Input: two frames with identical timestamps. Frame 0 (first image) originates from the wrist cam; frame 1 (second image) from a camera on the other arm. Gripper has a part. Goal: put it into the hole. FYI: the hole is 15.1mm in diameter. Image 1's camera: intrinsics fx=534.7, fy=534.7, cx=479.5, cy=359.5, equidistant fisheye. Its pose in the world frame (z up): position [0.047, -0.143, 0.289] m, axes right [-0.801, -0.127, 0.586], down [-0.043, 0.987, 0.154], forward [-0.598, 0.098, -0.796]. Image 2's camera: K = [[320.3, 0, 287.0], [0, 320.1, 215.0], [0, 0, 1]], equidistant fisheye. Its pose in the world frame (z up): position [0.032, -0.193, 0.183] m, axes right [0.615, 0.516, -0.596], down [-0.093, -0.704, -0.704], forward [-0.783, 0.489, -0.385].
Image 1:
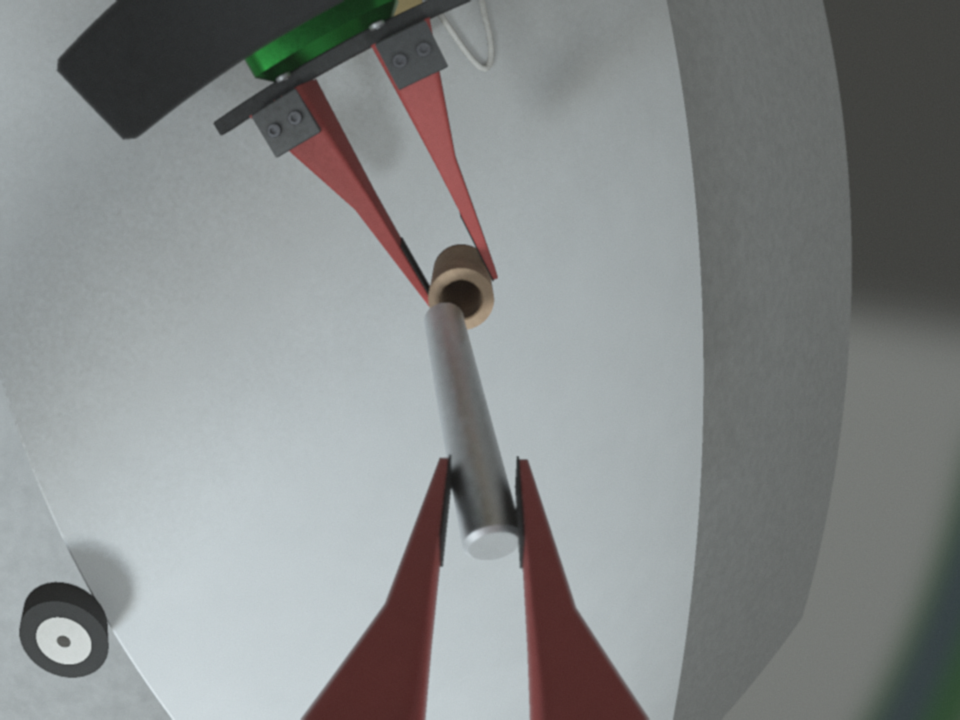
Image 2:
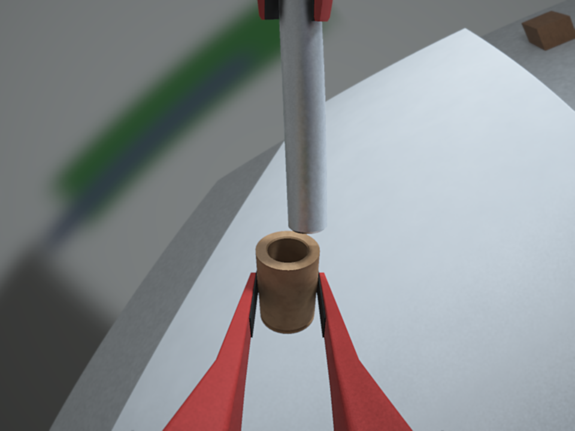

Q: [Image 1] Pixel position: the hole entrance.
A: (461, 299)
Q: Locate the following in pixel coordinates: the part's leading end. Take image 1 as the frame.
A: (443, 317)
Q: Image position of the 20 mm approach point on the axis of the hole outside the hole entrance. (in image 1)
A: (461, 321)
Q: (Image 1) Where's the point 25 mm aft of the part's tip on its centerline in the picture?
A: (452, 361)
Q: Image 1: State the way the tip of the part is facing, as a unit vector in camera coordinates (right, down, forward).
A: [-0.17, -0.61, 0.78]
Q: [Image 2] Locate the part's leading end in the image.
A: (307, 228)
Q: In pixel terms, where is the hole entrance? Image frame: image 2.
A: (287, 248)
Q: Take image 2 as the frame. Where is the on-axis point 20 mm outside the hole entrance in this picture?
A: (287, 201)
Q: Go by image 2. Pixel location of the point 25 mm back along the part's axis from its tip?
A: (305, 157)
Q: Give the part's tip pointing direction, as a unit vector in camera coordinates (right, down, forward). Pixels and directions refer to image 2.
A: [0.04, 0.95, 0.30]
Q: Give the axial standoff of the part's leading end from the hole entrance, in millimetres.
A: 9
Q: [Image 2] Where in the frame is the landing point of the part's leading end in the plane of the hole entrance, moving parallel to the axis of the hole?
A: (306, 248)
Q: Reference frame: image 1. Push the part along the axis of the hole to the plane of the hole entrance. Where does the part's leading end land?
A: (444, 308)
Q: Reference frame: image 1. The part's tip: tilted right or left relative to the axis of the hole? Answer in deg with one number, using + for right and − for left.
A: -8.7
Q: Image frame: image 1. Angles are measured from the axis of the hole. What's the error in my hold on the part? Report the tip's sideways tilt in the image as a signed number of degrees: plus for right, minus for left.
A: -8.7°
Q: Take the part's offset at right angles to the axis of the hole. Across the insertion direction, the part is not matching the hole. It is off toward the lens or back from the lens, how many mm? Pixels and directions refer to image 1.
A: Back from the lens, 4 mm.
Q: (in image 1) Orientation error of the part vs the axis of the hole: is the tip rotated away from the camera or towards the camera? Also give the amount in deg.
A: 10.9 degrees towards
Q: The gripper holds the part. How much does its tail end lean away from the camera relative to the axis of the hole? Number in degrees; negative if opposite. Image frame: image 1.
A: 10.9
